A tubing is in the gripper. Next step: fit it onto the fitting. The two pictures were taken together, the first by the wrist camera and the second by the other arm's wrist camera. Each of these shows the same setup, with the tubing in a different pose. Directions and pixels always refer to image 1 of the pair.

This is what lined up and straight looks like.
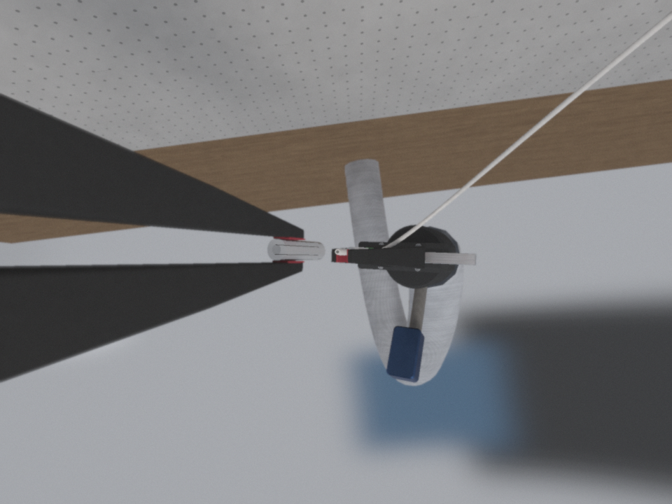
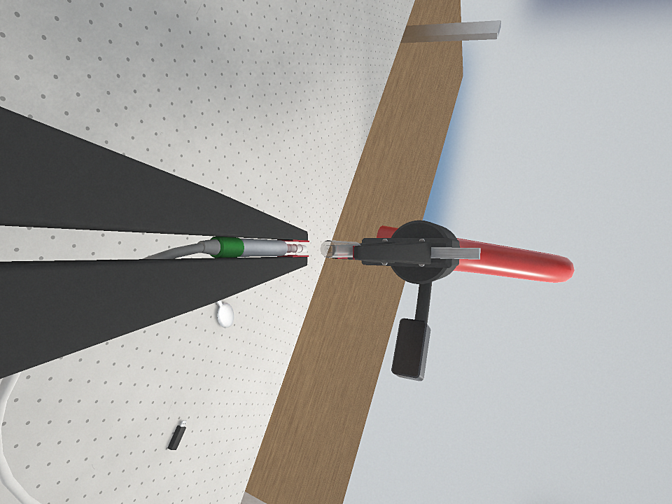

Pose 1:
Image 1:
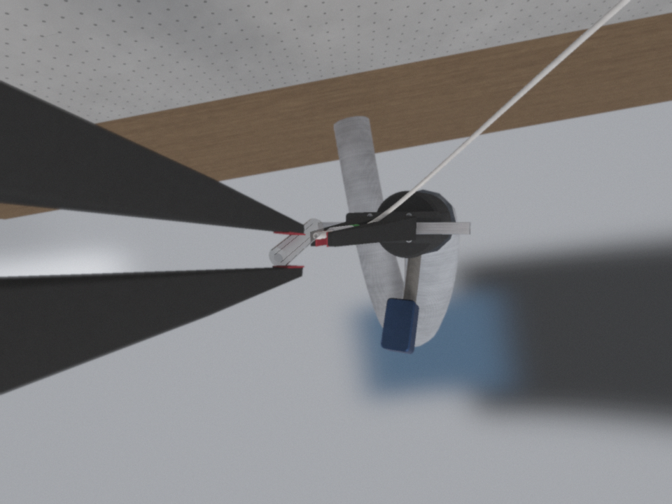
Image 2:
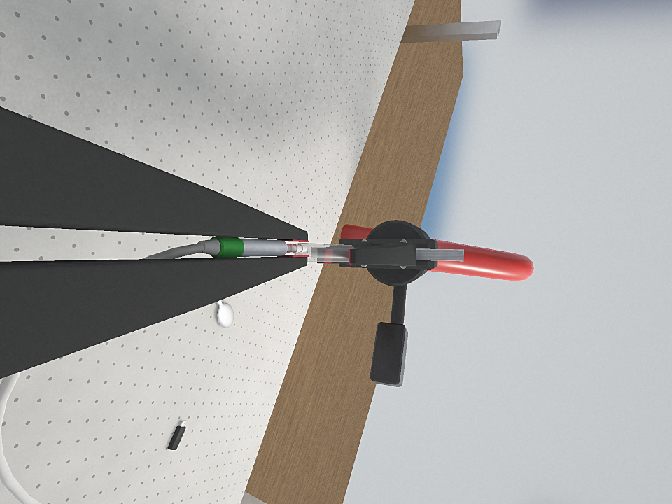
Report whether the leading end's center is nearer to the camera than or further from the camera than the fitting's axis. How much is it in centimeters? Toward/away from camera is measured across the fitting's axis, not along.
0.24 cm nearer

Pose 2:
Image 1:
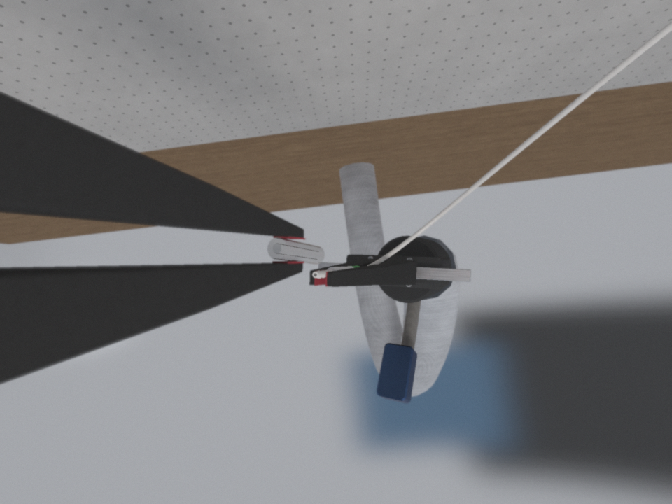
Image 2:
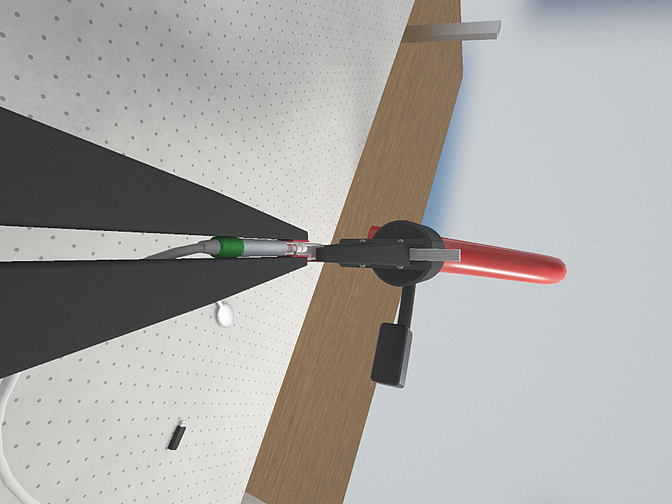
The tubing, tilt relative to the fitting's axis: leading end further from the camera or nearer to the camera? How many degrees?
1 degree further
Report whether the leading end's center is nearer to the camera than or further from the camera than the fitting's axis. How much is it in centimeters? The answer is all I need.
0.20 cm nearer

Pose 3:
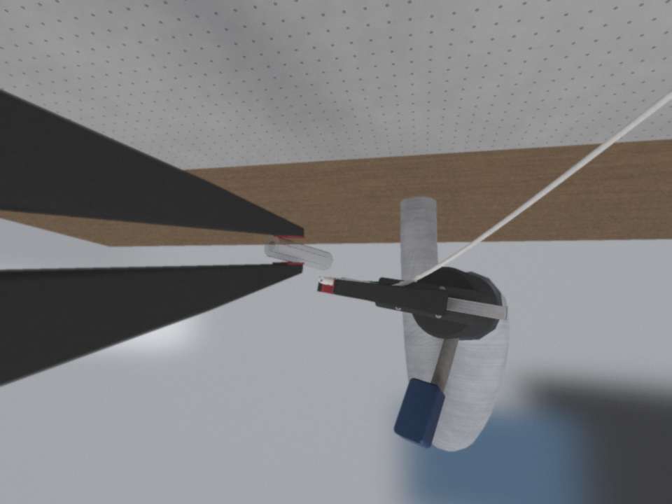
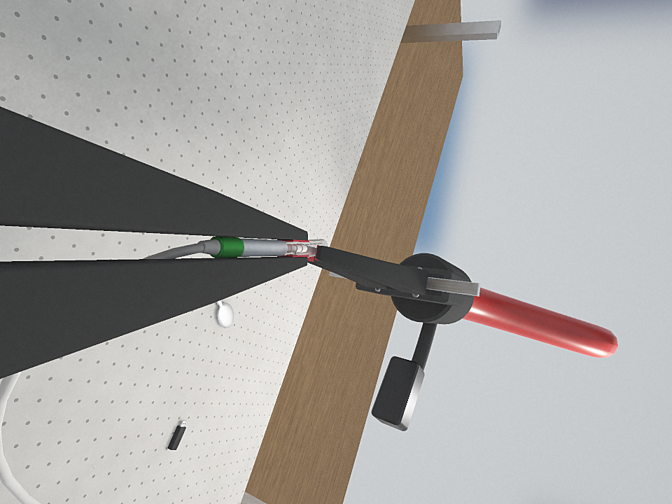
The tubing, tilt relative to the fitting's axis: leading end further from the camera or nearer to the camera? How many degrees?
3 degrees nearer
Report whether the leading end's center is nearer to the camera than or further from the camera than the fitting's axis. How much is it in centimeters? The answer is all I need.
0.08 cm nearer

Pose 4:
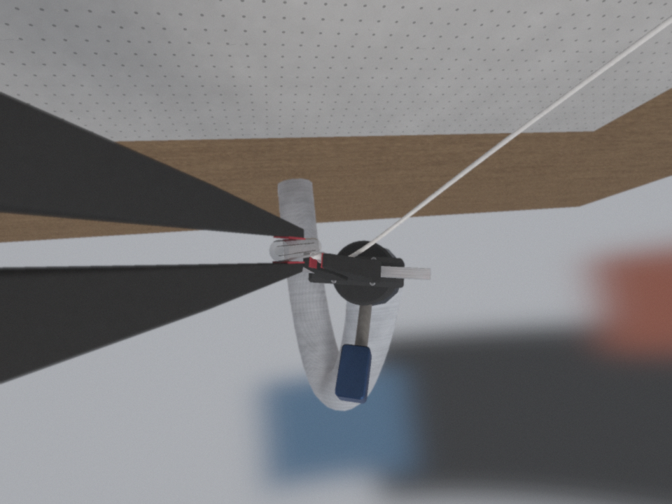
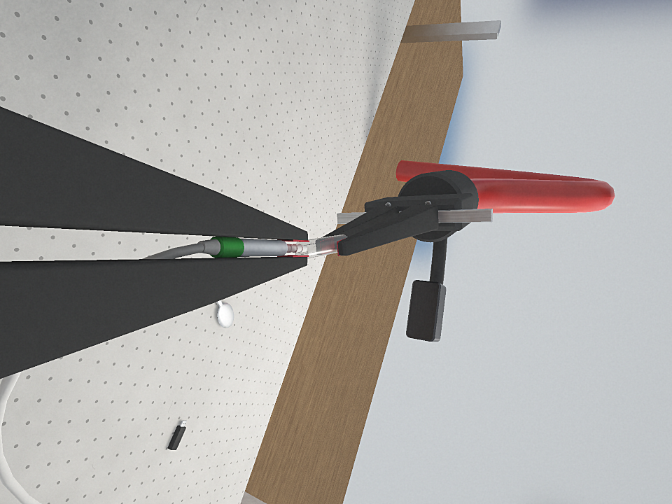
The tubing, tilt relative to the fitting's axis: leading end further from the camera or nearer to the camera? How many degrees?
4 degrees nearer
